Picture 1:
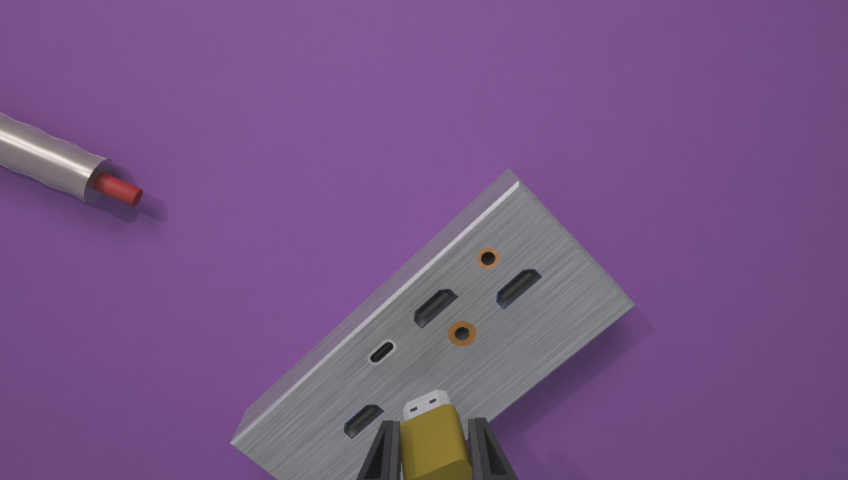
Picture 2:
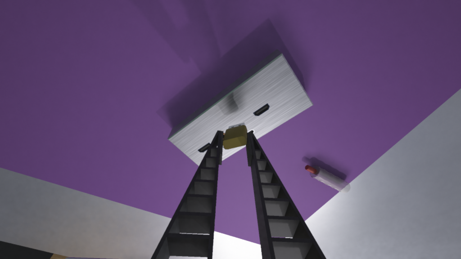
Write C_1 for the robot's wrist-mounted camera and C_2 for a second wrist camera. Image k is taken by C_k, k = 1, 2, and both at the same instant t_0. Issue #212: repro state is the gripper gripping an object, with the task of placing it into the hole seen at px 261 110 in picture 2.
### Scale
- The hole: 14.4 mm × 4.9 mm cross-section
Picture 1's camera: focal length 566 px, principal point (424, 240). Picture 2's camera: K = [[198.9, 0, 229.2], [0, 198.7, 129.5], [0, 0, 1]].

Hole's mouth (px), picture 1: (361, 419)
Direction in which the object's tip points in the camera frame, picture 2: [0.11, -0.41, 0.90]
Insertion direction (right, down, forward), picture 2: [0.00, -0.52, 0.85]

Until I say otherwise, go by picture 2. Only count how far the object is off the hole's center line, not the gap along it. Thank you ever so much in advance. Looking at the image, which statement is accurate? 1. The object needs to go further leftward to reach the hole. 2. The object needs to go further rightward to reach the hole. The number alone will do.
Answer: 2
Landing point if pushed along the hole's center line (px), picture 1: (424, 383)
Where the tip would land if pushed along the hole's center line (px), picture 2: (237, 121)

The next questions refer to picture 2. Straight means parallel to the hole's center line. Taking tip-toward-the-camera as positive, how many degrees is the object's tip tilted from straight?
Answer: -8 degrees

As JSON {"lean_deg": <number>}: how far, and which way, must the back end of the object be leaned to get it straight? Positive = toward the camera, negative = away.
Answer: {"lean_deg": -8}

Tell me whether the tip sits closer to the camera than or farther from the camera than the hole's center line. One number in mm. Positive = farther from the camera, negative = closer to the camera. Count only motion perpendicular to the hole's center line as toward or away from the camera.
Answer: +6.3

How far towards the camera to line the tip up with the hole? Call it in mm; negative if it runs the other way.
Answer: +6.3
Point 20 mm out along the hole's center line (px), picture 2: (265, 121)
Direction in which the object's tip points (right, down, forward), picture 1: [-0.12, -0.41, 0.90]

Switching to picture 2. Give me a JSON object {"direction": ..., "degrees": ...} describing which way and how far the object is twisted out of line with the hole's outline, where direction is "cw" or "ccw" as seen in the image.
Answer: {"direction": "cw", "degrees": 20}

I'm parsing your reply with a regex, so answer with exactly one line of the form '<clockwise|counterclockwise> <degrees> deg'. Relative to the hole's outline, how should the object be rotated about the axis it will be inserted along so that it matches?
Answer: counterclockwise 20 deg
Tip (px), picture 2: (237, 126)
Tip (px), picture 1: (424, 400)
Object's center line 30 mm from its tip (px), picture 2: (234, 143)

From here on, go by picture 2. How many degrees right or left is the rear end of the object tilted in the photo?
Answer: 5° left.

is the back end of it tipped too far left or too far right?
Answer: left

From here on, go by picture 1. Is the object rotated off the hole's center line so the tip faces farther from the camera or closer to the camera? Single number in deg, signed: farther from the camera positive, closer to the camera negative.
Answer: -6

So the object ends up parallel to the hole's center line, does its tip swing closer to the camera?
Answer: No
